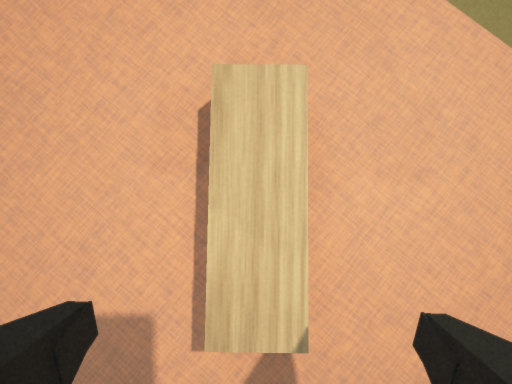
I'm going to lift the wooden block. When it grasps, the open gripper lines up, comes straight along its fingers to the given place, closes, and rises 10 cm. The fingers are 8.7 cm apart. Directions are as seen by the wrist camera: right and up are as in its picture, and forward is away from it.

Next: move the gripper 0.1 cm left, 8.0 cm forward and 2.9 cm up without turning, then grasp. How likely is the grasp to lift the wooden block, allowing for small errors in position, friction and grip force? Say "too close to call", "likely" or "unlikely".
likely

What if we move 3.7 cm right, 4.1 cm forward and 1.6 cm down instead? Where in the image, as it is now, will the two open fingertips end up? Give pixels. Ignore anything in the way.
(238, 315) and (452, 323)

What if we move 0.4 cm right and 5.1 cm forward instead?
(165, 269) and (362, 275)
